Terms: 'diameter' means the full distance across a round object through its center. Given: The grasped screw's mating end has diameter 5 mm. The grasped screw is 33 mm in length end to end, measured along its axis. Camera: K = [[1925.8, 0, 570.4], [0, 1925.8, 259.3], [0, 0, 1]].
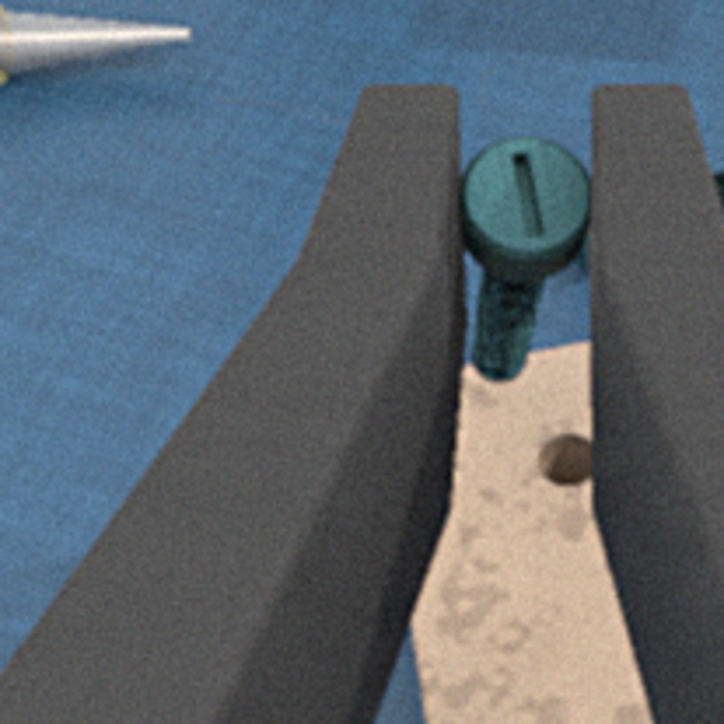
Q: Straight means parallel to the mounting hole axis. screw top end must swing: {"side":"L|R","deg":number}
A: {"side":"L","deg":7.2}
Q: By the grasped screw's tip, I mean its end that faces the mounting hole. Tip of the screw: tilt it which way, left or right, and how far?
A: 7.2° to the right
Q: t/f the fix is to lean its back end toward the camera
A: false
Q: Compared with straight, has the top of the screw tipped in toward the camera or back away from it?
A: It has tipped 16.4 degrees in toward the camera.
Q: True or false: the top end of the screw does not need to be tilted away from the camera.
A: False
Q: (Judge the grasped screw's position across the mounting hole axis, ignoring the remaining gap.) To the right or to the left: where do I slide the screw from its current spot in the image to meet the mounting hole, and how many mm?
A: To the right, 5 mm
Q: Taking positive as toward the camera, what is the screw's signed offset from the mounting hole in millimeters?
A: -1 mm
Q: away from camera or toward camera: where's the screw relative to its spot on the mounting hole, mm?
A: away from camera, 1 mm
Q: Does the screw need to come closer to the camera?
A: Yes.
